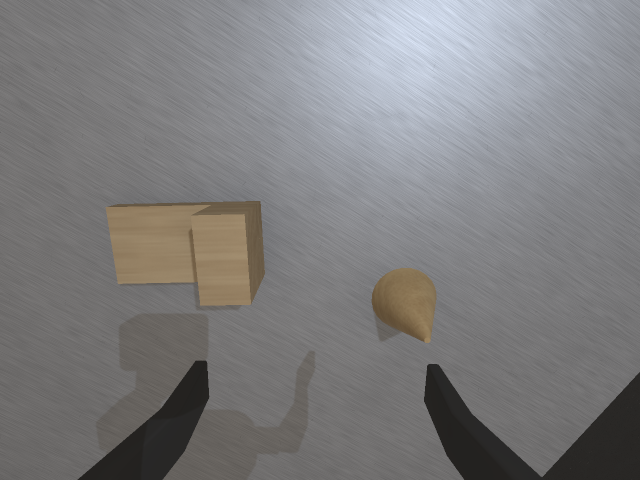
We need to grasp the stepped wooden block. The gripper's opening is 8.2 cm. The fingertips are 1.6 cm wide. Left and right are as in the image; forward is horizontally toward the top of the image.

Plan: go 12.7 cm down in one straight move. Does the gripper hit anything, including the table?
Yes.
